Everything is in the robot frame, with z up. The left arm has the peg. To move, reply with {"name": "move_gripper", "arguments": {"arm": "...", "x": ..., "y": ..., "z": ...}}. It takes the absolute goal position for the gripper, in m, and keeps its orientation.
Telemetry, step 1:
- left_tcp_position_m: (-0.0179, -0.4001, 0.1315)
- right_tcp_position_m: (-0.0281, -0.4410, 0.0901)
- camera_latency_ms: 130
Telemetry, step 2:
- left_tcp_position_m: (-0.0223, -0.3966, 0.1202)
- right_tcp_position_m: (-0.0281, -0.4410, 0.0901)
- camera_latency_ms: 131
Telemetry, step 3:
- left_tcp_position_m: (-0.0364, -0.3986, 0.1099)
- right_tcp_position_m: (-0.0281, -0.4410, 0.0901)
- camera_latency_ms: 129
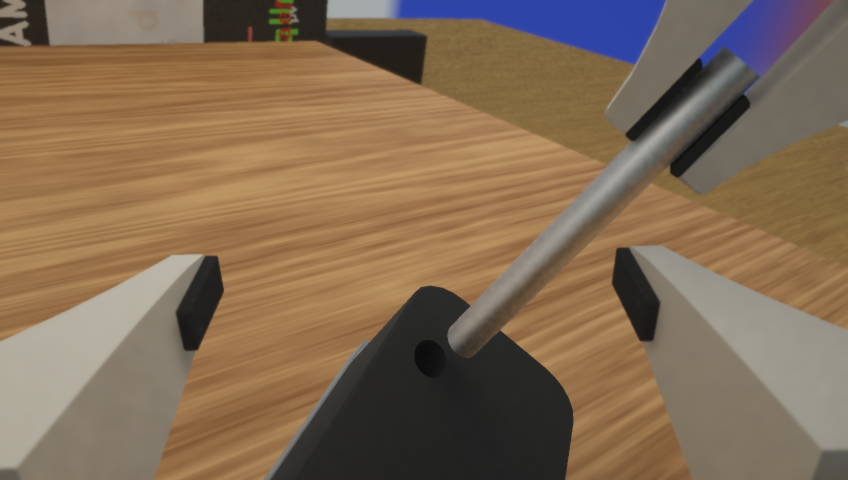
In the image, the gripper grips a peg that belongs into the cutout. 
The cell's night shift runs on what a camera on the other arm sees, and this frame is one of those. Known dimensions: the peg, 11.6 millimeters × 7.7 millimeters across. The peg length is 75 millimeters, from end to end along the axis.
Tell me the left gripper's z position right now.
0.1099 m
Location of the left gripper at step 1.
(-0.0179, -0.4001, 0.1315)
